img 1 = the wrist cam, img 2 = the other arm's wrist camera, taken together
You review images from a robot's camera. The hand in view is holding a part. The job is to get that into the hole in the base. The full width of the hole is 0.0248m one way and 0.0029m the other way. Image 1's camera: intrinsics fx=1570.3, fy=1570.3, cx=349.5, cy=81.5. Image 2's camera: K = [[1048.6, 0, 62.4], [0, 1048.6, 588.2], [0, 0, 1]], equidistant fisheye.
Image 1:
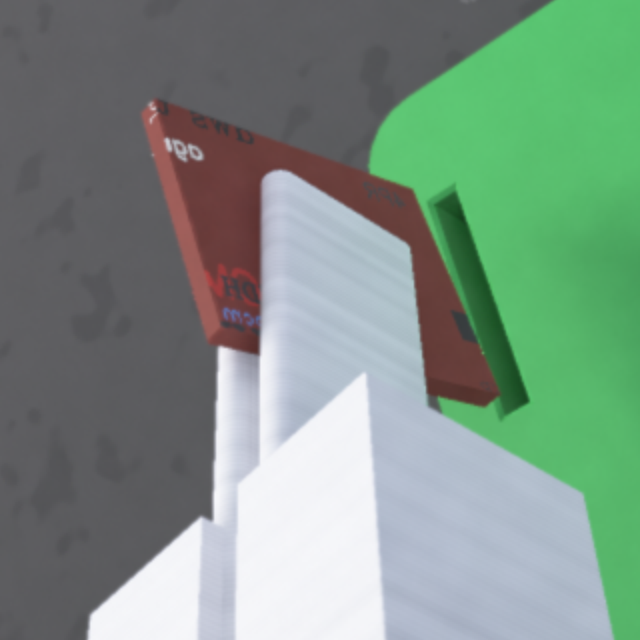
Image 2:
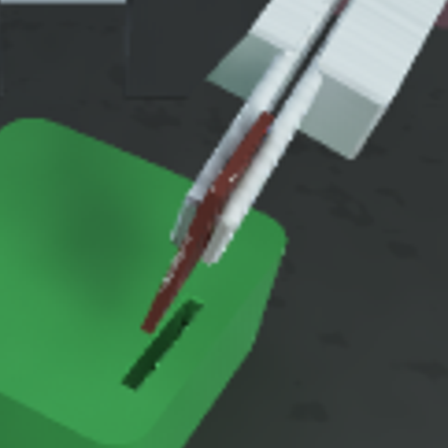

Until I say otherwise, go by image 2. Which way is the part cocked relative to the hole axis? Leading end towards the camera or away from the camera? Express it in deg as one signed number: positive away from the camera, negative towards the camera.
+3
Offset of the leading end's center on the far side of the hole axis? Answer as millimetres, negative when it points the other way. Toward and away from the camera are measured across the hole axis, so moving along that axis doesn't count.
+3.7
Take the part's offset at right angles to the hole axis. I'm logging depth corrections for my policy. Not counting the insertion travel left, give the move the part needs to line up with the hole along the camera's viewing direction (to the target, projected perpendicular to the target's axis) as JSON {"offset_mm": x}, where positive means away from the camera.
{"offset_mm": -3.7}
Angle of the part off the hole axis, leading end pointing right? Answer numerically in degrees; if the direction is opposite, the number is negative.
-10
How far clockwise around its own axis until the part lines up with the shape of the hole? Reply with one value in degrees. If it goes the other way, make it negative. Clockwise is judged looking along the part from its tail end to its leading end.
+5
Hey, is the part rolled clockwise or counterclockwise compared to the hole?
Counterclockwise
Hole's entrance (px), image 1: (477, 296)
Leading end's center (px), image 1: (448, 293)
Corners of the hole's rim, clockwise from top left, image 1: (431, 202), (453, 188), (527, 400), (502, 415)
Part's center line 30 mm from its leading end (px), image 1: (198, 219)
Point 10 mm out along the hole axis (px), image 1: (420, 265)
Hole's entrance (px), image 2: (163, 339)
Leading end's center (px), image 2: (174, 287)
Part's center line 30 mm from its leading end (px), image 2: (238, 160)
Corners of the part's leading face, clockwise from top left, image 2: (195, 244), (205, 250), (151, 336), (139, 329)
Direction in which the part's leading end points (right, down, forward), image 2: [-0.23, 0.40, 0.89]
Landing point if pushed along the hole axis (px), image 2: (165, 324)
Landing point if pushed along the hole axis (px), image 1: (498, 319)
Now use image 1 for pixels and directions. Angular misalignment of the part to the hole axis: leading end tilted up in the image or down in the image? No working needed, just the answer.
Up
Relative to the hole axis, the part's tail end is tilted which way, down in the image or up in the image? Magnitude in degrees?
Down, 8°
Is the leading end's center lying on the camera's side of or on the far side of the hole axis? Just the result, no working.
Camera's side
